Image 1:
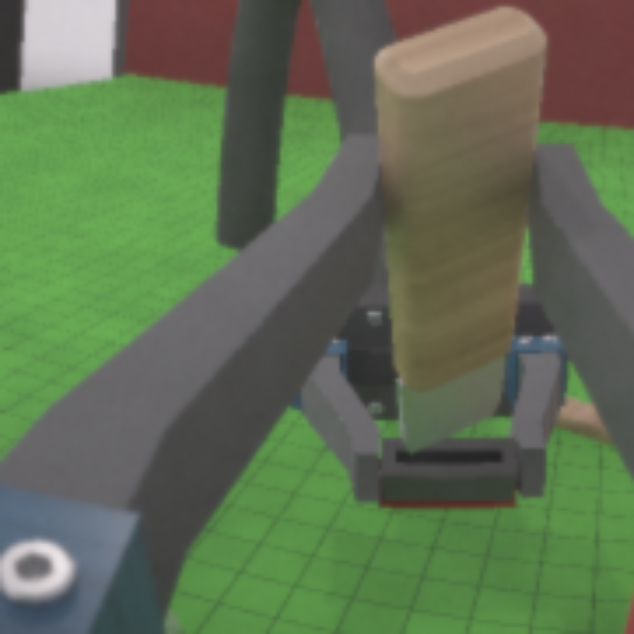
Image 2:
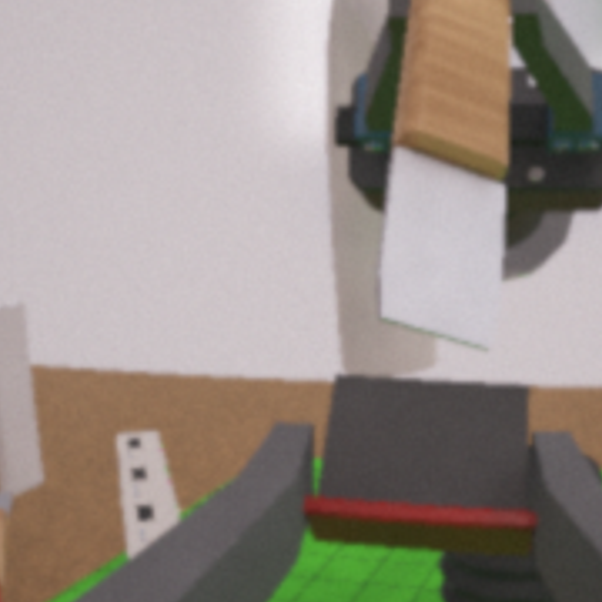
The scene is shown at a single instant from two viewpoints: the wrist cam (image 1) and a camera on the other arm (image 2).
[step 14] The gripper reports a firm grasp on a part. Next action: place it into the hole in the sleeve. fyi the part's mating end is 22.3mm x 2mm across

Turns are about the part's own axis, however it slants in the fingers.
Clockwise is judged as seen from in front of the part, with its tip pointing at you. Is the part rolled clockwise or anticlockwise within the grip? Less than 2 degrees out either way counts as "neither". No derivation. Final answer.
clockwise
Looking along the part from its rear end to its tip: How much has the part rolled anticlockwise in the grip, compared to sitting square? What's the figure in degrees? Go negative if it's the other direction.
31
